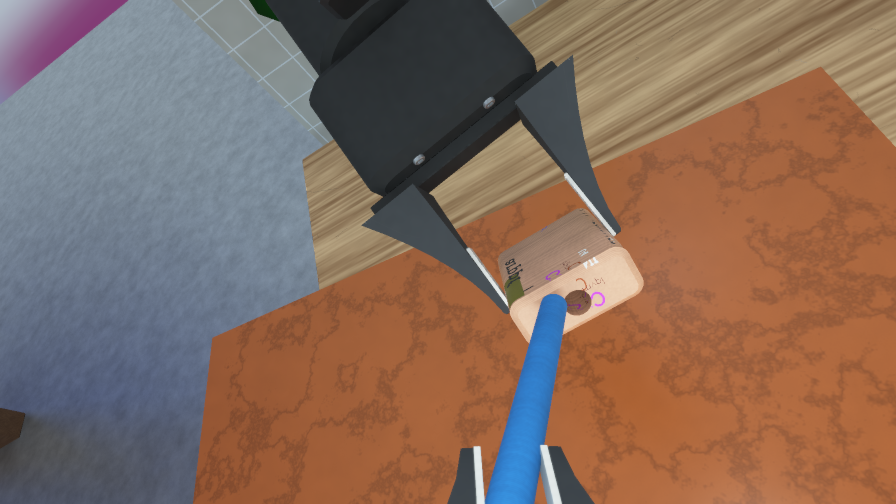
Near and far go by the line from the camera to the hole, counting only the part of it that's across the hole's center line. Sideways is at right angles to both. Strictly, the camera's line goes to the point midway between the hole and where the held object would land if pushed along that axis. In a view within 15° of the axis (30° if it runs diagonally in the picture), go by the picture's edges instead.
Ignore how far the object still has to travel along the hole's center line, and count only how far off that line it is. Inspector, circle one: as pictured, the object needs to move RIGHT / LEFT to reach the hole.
Right
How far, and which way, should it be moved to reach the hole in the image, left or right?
8 mm right
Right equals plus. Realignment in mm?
8 mm
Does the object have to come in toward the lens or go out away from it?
out
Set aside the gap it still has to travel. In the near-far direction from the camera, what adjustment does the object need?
Move it farther from the camera.
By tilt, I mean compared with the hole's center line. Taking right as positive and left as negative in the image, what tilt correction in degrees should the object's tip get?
-14°
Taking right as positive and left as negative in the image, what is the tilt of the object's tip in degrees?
14°
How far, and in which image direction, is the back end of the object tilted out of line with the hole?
14° to the left
